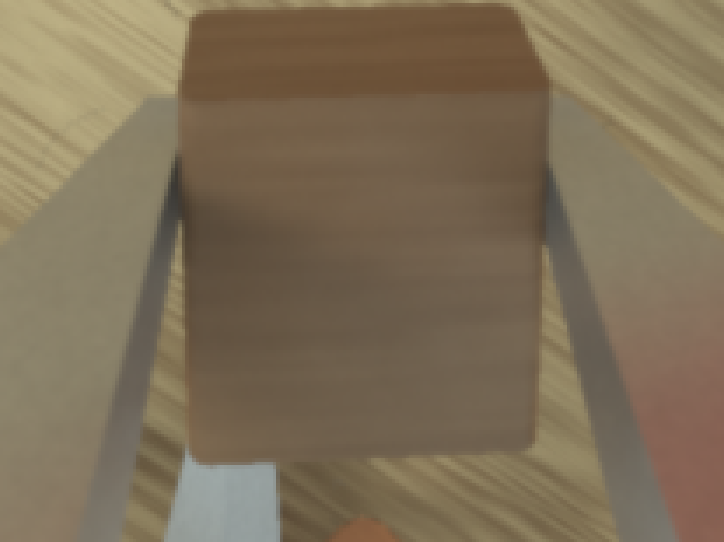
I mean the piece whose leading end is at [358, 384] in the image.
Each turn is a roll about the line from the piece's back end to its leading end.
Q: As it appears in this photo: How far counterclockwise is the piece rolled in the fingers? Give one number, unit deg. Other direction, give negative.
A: 3.0
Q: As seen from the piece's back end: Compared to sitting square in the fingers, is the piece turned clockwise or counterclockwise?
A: Counterclockwise
